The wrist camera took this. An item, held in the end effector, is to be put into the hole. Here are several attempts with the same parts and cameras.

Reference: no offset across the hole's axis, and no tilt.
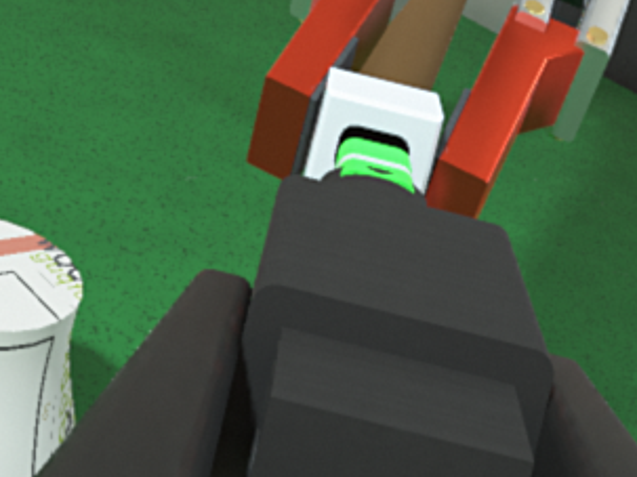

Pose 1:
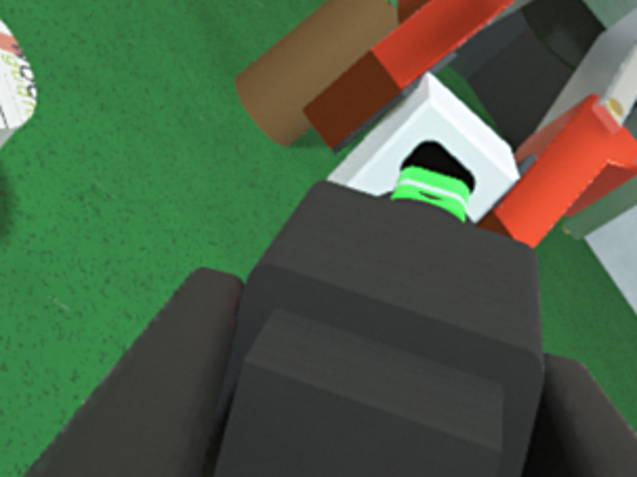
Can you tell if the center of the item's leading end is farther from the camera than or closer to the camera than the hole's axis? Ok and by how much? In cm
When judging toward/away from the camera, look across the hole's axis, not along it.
0.15 cm farther
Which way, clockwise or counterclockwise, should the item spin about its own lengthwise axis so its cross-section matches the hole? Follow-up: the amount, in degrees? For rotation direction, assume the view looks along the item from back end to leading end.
29° clockwise
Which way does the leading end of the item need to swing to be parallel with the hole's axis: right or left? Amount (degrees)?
6° left
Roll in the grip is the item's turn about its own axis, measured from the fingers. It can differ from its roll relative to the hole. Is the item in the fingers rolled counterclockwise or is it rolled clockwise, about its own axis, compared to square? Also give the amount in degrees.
0°
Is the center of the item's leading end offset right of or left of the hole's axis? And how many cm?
0.16 cm left
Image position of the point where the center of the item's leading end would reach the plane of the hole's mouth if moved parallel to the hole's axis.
[429, 185]
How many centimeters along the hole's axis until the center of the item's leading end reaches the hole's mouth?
0.61 cm

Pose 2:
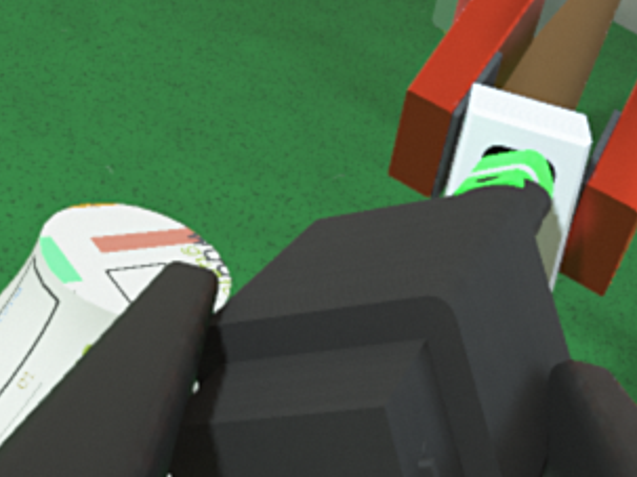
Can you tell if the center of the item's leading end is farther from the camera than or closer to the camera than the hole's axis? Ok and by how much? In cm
0.17 cm closer
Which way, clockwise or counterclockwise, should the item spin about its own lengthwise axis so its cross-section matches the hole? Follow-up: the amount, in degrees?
31° clockwise
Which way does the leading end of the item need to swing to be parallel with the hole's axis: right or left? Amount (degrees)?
13° left
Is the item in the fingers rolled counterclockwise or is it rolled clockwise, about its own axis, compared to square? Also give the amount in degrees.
32° counterclockwise
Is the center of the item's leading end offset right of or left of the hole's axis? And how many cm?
0.01 cm left
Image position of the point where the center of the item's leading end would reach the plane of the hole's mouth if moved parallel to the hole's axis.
[515, 167]
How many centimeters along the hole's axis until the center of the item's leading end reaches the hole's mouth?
0.54 cm

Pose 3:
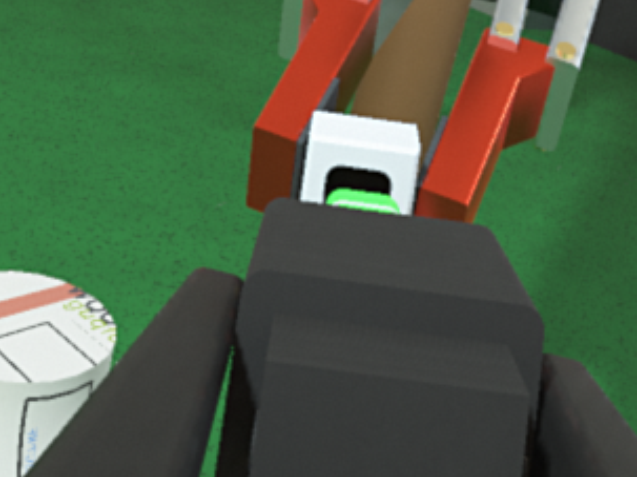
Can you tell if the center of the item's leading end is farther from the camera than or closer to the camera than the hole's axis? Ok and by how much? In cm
0.30 cm closer
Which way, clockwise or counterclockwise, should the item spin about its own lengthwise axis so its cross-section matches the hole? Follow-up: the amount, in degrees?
0°
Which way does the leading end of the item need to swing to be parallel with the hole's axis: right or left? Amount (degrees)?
1° right
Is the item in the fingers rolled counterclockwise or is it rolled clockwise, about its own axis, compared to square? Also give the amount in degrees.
6° counterclockwise
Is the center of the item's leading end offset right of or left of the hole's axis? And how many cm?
0.08 cm right
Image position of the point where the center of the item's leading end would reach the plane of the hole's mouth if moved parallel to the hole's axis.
[361, 176]
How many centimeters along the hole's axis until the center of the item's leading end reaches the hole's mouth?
2.06 cm

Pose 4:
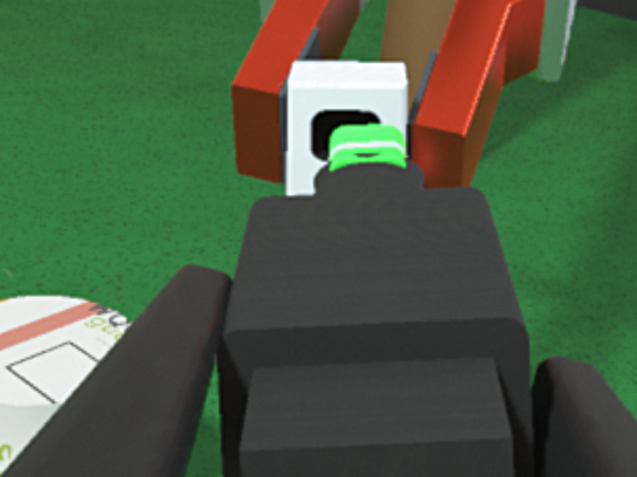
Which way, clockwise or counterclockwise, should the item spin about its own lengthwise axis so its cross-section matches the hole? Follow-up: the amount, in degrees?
3° clockwise
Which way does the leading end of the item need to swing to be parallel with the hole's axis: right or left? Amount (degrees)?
1° right
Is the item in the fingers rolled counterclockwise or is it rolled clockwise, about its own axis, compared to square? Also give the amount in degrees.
17° counterclockwise
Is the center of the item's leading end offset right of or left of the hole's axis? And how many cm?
0.40 cm right
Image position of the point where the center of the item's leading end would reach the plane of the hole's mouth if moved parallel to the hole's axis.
[367, 136]
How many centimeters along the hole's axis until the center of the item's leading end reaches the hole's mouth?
0.78 cm

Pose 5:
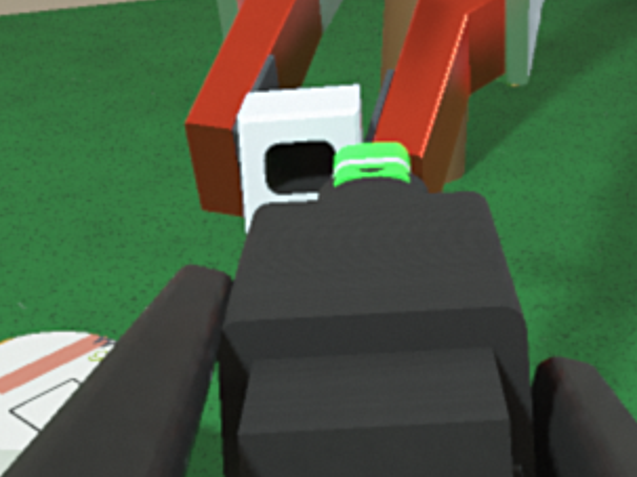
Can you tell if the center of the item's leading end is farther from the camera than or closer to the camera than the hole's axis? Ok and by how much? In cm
0.23 cm closer
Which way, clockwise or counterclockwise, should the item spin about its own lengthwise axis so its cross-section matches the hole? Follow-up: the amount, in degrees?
1° counterclockwise
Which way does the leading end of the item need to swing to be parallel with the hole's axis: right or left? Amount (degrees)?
0°
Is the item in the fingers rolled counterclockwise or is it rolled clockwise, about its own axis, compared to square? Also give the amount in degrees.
17° counterclockwise
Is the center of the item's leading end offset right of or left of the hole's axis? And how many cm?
1.26 cm right
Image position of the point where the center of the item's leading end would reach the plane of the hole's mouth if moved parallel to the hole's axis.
[372, 160]
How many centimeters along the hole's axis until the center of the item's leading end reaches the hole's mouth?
0.40 cm

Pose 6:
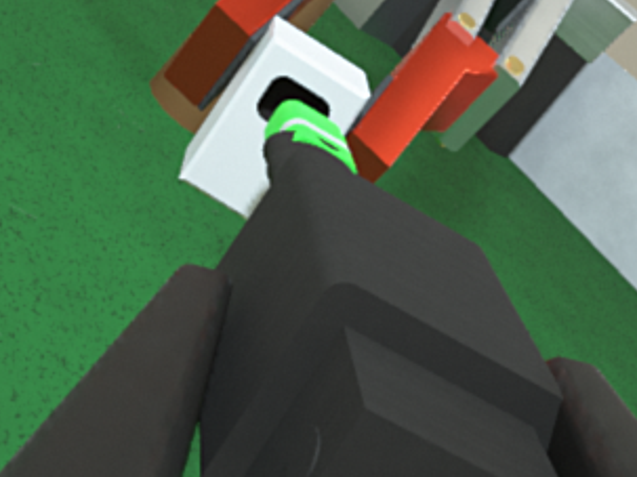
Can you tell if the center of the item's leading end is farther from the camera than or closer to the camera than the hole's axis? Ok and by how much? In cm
0.07 cm closer
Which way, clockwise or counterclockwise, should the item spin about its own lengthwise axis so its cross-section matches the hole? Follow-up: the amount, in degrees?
0°
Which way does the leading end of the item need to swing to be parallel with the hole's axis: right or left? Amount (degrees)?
6° right
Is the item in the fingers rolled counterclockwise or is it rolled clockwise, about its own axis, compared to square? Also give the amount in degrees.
20° clockwise
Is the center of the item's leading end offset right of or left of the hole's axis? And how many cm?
0.14 cm right
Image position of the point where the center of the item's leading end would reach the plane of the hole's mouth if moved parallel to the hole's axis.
[301, 105]
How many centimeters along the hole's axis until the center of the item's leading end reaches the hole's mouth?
1.49 cm

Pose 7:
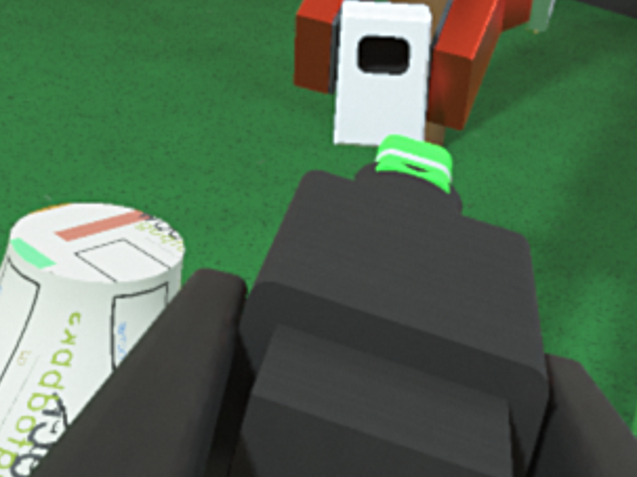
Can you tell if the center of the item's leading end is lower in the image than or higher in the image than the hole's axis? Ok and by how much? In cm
0.26 cm lower
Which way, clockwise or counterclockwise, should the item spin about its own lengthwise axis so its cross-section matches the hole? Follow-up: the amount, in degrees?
12° counterclockwise
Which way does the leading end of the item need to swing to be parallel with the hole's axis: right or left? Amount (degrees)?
6° left
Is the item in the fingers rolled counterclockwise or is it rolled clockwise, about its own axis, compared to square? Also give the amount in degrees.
1° clockwise
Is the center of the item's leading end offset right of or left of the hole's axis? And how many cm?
0.39 cm right
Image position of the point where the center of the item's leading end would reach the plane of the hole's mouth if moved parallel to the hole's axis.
[399, 65]
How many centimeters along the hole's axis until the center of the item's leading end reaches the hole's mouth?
Can't tell exactly from nearly end-on: about 4.60 to 7.20 cm. A look from the side would help.
